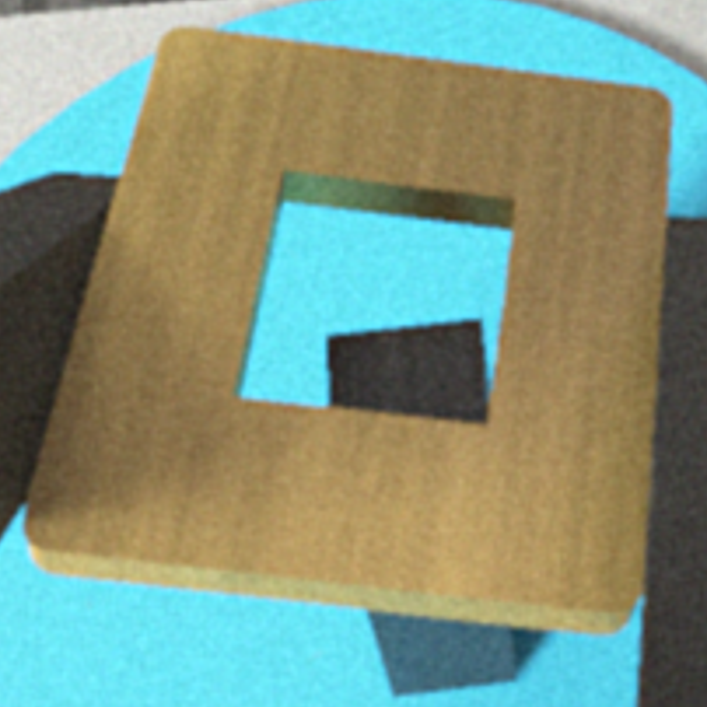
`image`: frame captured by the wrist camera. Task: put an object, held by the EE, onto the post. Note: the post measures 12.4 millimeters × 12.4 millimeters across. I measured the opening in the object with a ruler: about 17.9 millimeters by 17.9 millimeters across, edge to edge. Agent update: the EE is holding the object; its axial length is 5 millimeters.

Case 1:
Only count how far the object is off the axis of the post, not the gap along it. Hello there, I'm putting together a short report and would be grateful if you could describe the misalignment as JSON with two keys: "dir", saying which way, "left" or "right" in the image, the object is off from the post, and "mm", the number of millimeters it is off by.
{"dir": "left", "mm": 1.0}

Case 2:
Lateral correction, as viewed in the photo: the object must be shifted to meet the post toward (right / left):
Right

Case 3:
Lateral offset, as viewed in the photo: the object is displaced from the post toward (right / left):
Left

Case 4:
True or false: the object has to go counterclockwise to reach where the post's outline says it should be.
True.

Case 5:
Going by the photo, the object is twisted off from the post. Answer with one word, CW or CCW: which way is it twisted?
CW

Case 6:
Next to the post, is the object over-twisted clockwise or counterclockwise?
clockwise

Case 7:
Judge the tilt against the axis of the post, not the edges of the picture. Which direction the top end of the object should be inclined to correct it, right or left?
It should be inclined to the left.

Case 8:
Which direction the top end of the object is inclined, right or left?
It is inclined to the right.

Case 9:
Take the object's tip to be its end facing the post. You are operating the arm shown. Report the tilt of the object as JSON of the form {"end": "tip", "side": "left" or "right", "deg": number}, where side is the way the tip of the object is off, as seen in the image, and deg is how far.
{"end": "tip", "side": "left", "deg": 6}

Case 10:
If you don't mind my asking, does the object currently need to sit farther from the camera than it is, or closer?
closer

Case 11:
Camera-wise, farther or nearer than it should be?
Farther

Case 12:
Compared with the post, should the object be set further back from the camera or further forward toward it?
Further forward
